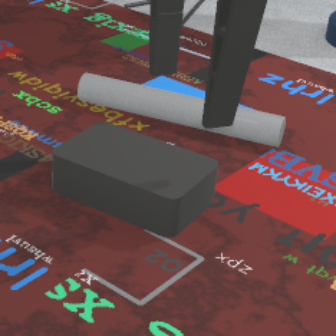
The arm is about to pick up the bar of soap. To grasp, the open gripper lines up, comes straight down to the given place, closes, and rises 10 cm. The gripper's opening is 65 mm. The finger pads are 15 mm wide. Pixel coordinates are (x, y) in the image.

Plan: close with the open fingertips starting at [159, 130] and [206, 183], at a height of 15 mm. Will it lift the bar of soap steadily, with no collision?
No
